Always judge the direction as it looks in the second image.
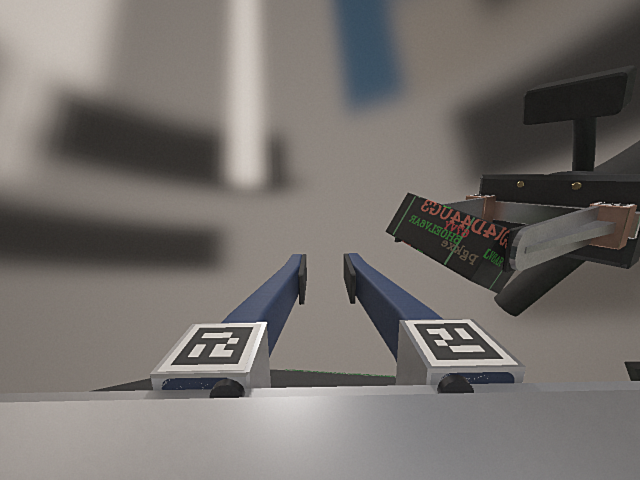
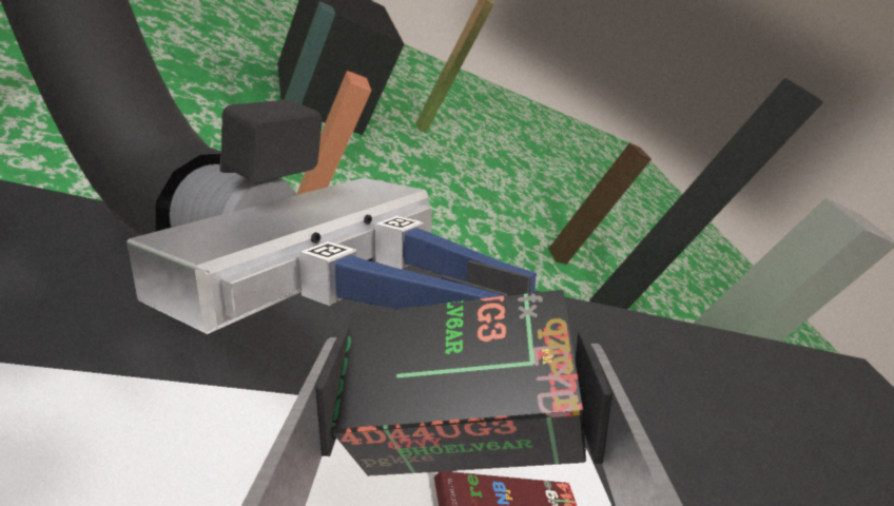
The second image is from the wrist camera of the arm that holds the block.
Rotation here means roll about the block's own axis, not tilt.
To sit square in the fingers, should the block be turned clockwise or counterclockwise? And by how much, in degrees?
clockwise, 12°
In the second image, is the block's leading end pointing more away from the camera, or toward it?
away
